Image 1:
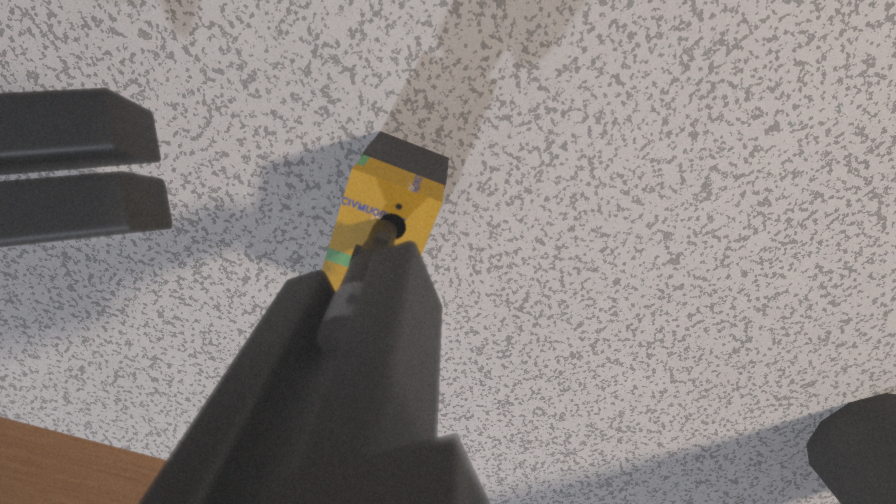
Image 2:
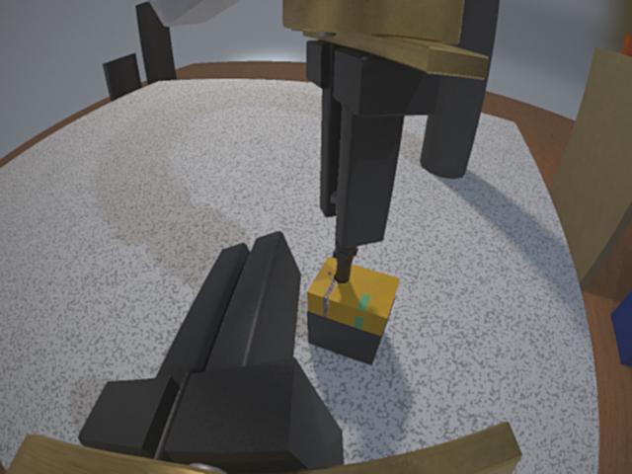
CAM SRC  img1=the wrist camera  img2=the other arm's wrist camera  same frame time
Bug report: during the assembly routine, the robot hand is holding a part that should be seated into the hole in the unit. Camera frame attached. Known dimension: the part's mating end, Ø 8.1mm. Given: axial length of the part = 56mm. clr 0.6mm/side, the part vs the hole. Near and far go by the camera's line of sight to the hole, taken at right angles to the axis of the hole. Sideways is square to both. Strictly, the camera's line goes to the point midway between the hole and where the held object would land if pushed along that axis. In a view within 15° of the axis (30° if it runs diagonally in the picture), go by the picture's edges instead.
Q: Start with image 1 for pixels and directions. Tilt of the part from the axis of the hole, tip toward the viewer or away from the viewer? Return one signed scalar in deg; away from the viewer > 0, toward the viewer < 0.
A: 0

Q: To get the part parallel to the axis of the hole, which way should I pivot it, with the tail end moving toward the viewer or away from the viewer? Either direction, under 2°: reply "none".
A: none

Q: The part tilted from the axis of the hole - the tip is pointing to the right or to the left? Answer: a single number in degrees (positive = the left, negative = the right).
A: 1

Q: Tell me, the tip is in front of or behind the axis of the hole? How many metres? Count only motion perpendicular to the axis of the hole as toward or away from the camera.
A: Behind, 0.0011 m

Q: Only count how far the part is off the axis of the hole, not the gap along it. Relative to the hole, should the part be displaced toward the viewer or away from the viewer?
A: Toward the viewer
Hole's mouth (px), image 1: [391, 226]
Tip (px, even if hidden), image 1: [384, 231]
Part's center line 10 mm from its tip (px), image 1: [379, 244]
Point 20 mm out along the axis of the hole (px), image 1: [382, 253]
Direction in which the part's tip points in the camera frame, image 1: [0.01, -0.44, 0.90]
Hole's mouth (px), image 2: [341, 277]
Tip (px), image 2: [342, 276]
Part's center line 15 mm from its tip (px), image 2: [344, 257]
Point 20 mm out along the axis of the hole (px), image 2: [344, 252]
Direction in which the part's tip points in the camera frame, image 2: [-0.01, 0.76, 0.65]
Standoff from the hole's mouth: 0.0029 m
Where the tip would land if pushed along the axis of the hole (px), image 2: [342, 279]
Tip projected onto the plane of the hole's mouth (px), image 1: [385, 227]

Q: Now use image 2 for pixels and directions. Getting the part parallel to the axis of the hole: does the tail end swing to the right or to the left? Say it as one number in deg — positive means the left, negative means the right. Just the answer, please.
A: 0
